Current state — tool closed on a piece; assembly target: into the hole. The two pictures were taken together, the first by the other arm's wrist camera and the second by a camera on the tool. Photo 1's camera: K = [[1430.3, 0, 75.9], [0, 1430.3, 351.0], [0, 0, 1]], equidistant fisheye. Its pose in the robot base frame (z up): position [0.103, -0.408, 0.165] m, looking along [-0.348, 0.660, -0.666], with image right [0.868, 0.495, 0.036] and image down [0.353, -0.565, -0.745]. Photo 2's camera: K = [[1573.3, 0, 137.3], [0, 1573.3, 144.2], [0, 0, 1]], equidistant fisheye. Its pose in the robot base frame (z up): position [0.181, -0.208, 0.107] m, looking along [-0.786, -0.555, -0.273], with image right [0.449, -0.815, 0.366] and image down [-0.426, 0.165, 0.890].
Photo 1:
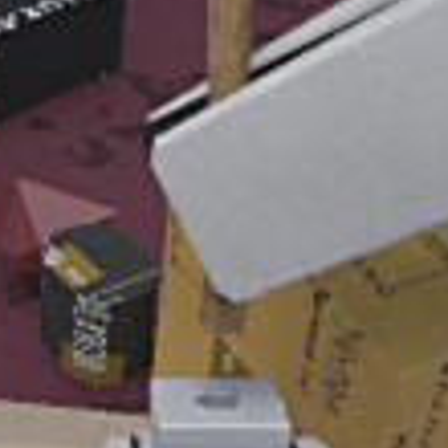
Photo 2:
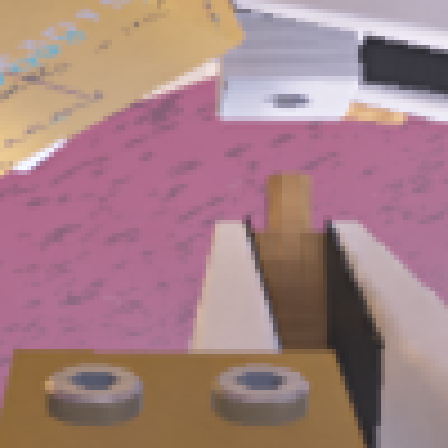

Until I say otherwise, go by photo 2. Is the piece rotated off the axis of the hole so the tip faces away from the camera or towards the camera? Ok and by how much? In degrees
0°

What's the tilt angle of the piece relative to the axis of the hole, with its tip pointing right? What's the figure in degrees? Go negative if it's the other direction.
0

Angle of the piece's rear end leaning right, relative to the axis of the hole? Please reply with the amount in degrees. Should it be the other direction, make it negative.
0
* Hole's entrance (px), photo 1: [218, 399]
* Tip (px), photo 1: [222, 327]
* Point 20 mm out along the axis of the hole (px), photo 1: [225, 208]
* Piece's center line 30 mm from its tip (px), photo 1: [229, 27]
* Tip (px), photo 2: [288, 177]
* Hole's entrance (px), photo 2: [286, 101]
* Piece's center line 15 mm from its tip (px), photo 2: [289, 328]
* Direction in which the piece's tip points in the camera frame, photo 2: [0.01, -0.97, 0.25]
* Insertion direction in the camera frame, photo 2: [0.01, -0.97, 0.26]
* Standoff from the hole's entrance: 7.7 mm
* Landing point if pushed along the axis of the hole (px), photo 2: [286, 101]
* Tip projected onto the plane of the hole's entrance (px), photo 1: [219, 399]
